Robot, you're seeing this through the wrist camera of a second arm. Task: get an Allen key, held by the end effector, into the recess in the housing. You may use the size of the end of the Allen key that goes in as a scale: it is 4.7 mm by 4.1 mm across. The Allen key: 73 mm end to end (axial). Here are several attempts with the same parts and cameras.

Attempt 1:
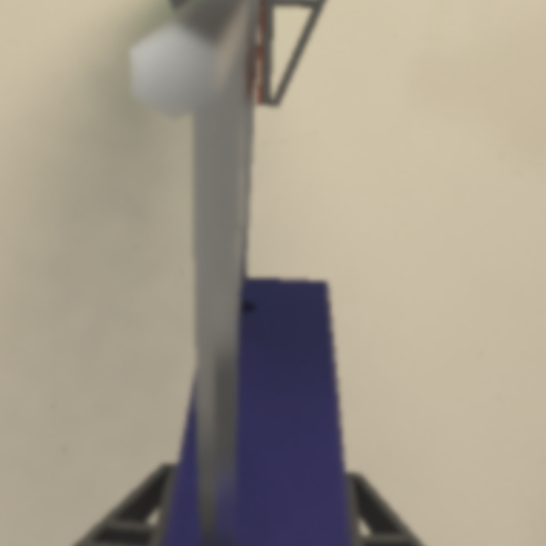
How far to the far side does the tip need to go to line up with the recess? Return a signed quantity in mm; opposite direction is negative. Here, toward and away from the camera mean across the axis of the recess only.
-0.2

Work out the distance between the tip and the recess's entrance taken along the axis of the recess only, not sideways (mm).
5.5 mm

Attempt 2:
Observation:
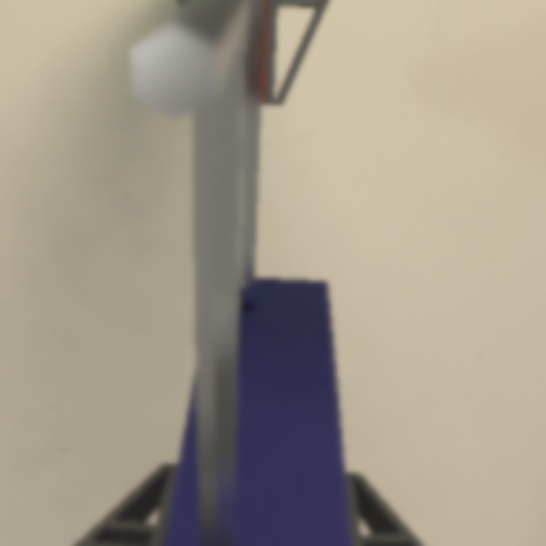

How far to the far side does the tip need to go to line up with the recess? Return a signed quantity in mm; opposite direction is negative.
0.0

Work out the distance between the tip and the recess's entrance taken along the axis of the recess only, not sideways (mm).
5.2 mm

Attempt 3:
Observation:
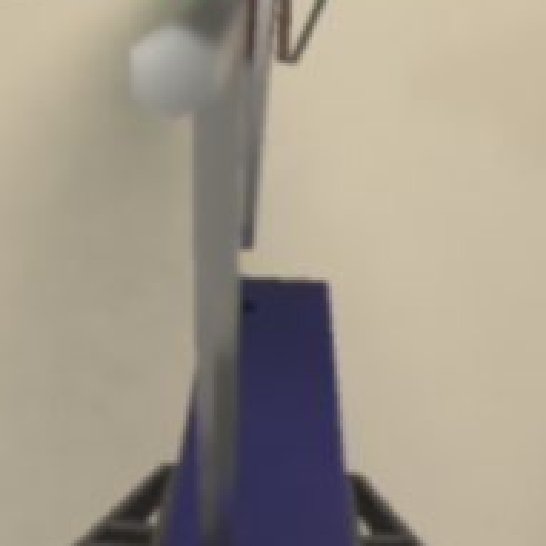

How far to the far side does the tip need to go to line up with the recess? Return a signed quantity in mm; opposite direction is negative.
-2.6

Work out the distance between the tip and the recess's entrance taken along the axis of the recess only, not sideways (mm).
11.9 mm

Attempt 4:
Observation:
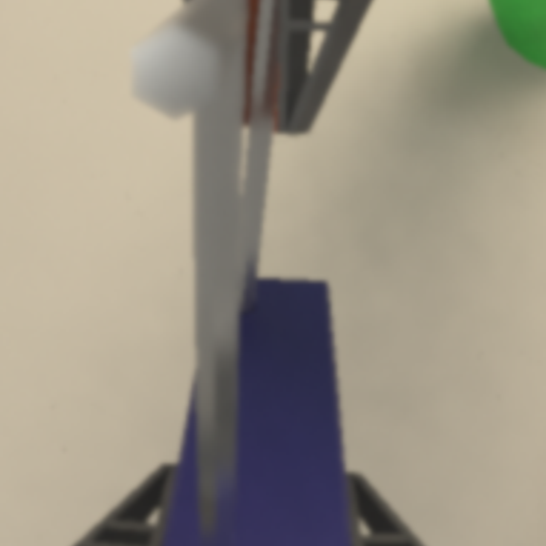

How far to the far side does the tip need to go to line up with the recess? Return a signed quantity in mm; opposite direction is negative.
2.8

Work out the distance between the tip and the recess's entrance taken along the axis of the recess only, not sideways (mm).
1.8 mm

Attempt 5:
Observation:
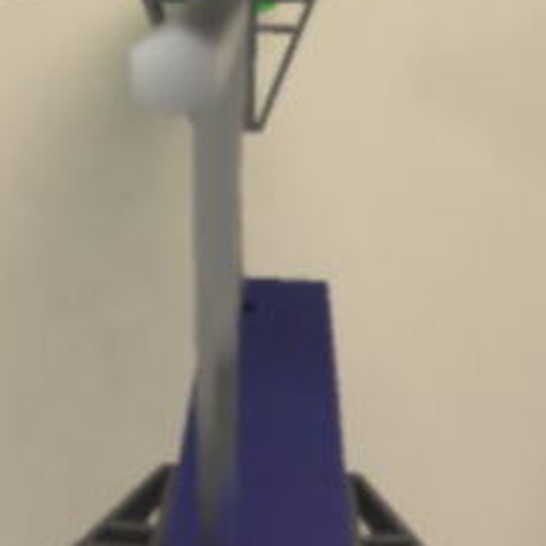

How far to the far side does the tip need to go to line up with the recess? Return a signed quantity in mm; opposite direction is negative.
0.0

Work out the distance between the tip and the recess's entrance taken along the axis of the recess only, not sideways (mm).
0.2 mm

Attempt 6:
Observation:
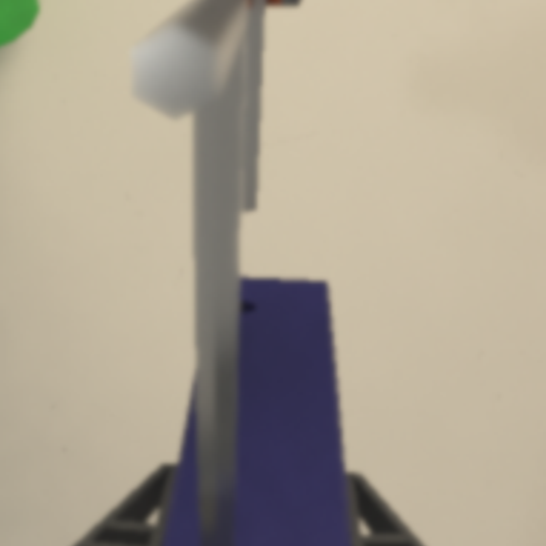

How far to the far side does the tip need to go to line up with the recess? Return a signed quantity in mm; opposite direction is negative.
3.1

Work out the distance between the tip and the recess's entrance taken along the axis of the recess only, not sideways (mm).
22.4 mm

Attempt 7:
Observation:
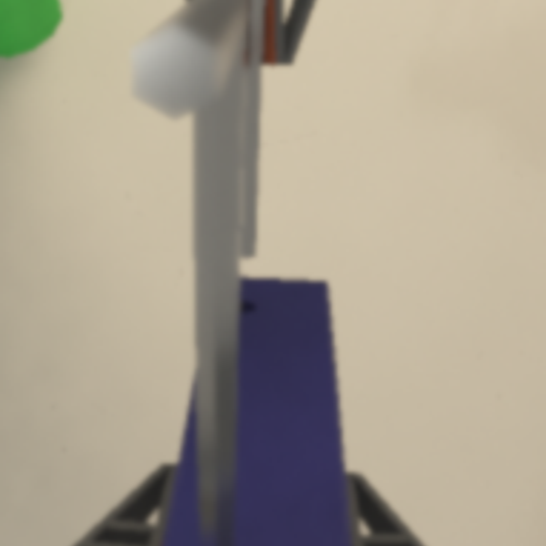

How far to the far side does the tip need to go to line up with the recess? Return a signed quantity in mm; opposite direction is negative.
0.0

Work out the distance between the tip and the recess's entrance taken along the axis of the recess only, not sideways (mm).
11.6 mm

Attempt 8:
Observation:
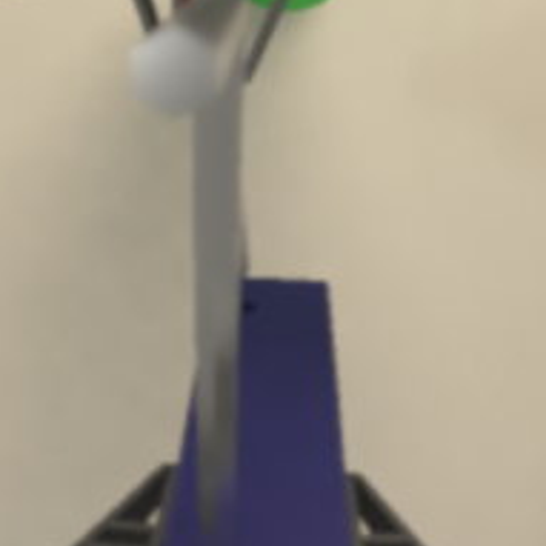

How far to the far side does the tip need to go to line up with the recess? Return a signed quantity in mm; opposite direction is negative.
1.7

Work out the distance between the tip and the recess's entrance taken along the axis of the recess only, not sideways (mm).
8.7 mm
